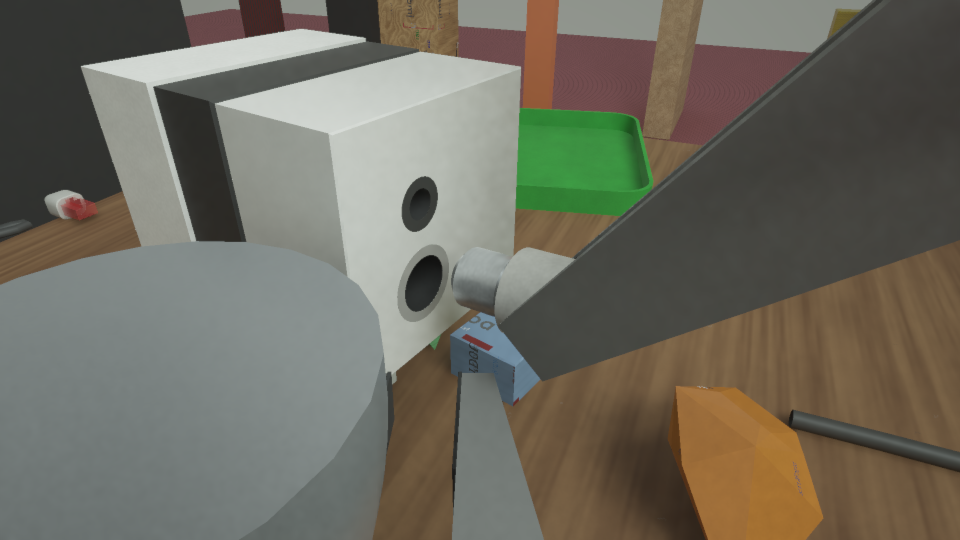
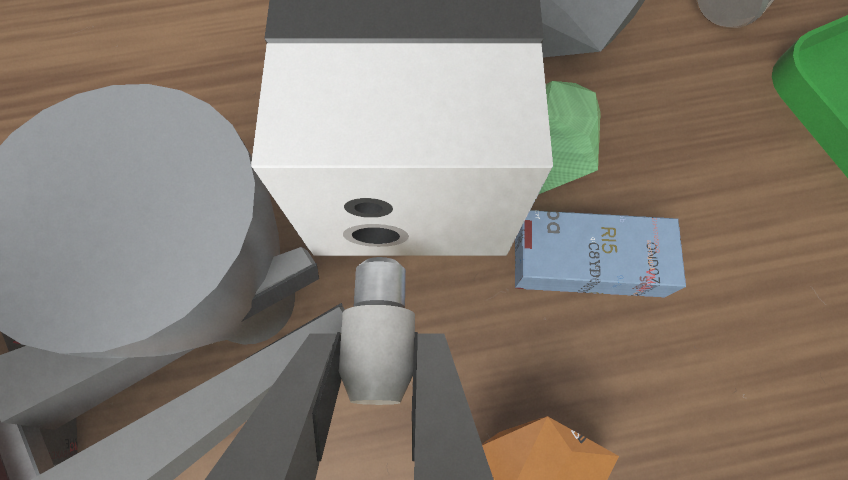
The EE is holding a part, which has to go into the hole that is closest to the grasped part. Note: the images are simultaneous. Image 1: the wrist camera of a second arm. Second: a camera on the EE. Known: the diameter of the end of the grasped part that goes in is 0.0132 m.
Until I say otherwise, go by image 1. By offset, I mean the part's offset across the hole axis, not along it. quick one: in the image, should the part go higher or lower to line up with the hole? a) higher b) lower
b

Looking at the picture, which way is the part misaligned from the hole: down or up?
Up

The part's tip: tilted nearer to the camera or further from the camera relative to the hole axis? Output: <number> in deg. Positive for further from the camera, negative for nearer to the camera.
2.6

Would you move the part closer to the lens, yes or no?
No

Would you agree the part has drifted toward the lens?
Yes

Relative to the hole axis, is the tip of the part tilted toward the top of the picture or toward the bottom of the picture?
Down
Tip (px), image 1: [463, 274]
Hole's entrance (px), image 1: [424, 283]
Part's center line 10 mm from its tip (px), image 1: [502, 286]
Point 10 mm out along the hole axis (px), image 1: [460, 297]
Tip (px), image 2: [381, 263]
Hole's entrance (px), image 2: [376, 235]
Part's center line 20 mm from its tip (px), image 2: [378, 338]
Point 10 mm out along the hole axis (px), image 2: [374, 270]
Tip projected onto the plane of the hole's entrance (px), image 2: [382, 230]
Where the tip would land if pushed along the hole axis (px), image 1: [429, 262]

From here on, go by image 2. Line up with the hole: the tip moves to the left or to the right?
Left
